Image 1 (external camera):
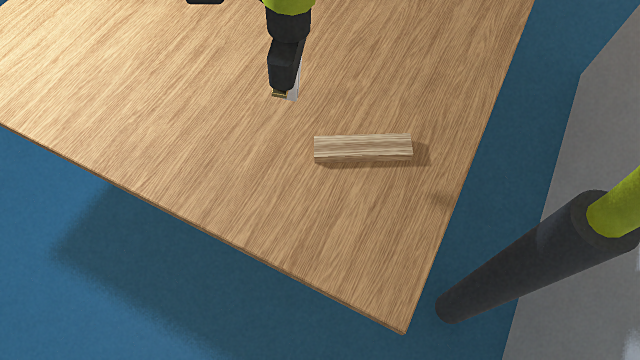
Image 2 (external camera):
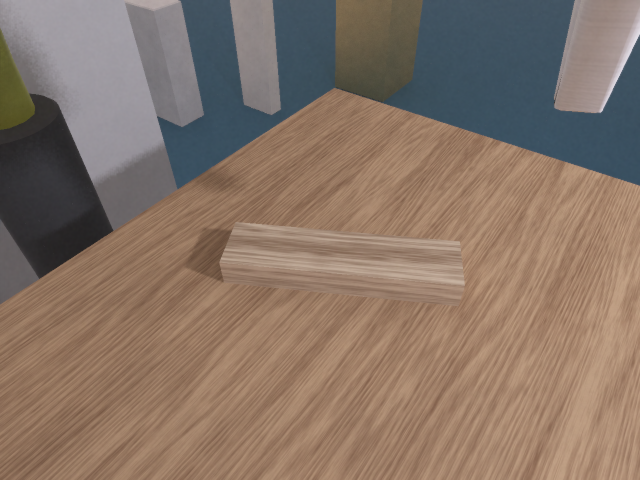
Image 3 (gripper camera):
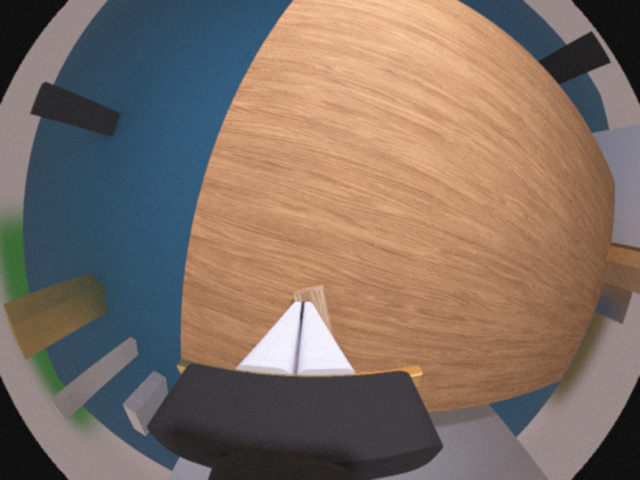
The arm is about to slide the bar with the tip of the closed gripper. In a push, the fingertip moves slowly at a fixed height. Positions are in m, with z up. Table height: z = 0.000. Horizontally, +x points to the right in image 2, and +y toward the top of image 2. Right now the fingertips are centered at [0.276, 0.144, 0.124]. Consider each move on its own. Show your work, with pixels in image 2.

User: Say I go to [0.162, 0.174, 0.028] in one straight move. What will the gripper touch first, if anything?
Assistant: Path of the gripper's tip: [576, 106] to [310, 229]
Height above the table: 0.124 m to 0.028 m
Nothing is in the way.
Answer: Nothing

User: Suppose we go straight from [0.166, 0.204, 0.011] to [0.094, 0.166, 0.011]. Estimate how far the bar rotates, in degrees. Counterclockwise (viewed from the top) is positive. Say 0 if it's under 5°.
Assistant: Center of mass: [341, 262]
Path: [318, 217] to [202, 258]
Looking along the push, its line passes 0.042 m right of the center of mass.
Pushing on the right turns it counterclockwise.
Answer: 18

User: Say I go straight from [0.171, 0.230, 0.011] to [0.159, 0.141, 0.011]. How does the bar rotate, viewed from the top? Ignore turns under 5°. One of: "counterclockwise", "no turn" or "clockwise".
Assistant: Center of mass: [341, 262]
Path: [325, 193] to [305, 288]
Looking along the push, its line passes 0.019 m right of the center of mass.
Pushing on the right turns it counterclockwise.
Answer: counterclockwise
